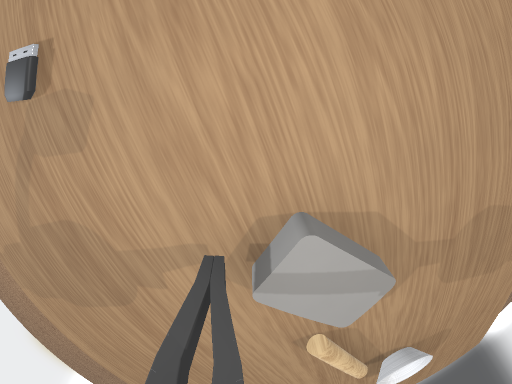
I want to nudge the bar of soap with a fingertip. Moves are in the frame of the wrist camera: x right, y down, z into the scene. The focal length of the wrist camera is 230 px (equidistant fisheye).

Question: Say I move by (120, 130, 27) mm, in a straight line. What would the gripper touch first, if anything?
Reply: The bar of soap
